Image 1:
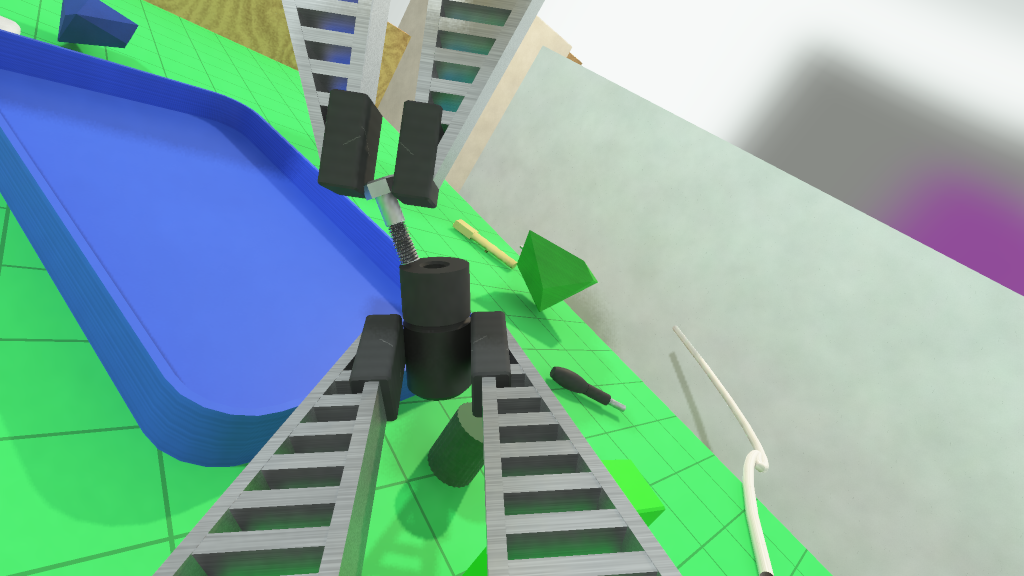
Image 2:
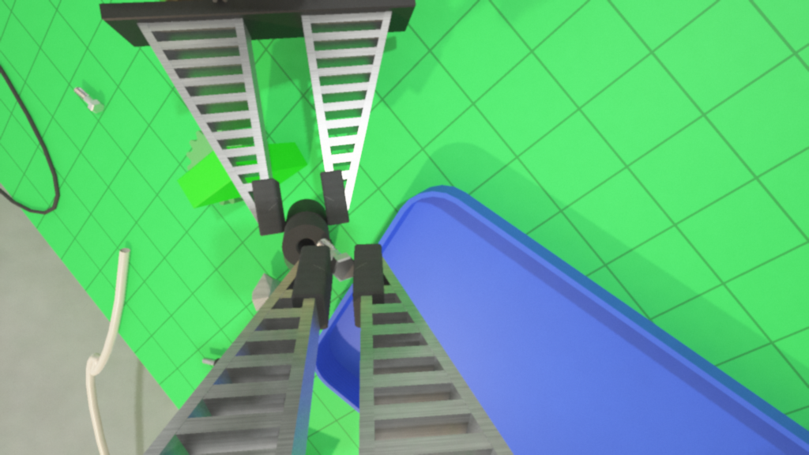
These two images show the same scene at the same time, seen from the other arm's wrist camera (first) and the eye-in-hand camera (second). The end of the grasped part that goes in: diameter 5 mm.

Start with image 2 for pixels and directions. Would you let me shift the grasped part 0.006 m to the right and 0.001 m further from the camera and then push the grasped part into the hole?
Not yet. That move goes the wrong way. Swing the grasped part's tail end 18° to the left, pivoting on its tip. Shift the grasped part 0.006 m to the left and 0.001 m further from the camera. Then guide it straight in.

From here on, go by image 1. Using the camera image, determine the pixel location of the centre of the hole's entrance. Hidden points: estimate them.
[434, 264]

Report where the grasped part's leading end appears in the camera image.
[410, 261]

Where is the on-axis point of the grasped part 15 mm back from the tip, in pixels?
[388, 203]

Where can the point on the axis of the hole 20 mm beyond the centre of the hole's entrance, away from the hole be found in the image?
[430, 182]

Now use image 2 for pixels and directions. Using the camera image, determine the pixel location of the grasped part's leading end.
[323, 244]

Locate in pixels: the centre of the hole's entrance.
[306, 246]

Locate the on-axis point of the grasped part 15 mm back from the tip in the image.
[338, 261]

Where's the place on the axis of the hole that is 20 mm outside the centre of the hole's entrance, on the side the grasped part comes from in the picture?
[306, 272]

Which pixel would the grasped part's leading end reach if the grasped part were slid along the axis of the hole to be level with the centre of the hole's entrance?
[322, 243]

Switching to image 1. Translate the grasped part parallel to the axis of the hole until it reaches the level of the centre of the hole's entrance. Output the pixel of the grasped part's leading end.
[410, 265]
